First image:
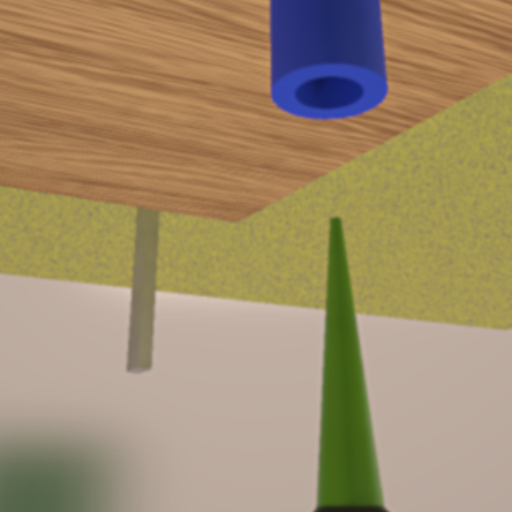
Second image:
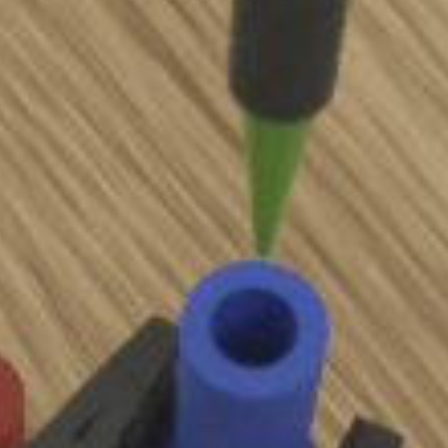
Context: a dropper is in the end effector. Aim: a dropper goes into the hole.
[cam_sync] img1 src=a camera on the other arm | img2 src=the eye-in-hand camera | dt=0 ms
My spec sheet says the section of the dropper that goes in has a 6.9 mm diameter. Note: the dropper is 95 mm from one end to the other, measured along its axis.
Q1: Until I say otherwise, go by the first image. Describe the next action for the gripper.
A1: It's lined up and straight, so guide it straight in.
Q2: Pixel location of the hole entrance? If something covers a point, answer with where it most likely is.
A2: (329, 93)
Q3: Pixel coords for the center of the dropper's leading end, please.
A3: (335, 219)
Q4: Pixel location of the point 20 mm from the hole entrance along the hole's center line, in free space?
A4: (336, 244)
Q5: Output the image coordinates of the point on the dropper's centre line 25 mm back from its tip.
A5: (347, 448)
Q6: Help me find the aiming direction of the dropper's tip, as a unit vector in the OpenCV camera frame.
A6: [0.00, -0.88, 0.48]
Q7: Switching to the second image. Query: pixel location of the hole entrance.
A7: (254, 327)
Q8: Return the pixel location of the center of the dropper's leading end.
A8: (262, 252)
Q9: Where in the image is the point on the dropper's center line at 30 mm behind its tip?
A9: (280, 86)
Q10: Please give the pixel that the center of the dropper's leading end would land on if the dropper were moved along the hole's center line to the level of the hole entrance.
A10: (254, 327)
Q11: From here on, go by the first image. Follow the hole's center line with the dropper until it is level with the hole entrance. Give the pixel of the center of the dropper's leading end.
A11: (329, 93)
